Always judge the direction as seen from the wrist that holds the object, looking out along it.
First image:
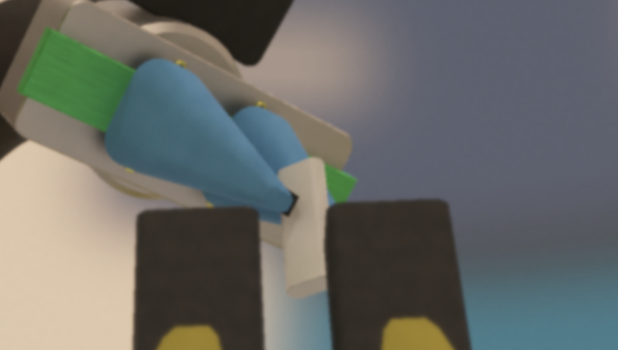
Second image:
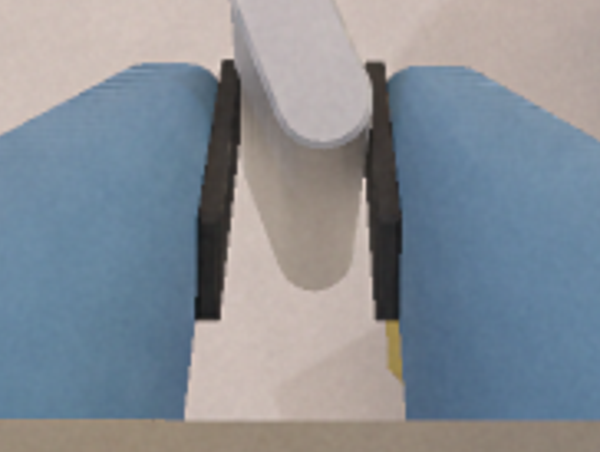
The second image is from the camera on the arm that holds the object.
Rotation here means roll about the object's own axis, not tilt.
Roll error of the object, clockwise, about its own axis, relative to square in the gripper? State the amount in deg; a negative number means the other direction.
-24
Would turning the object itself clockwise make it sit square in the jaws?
yes
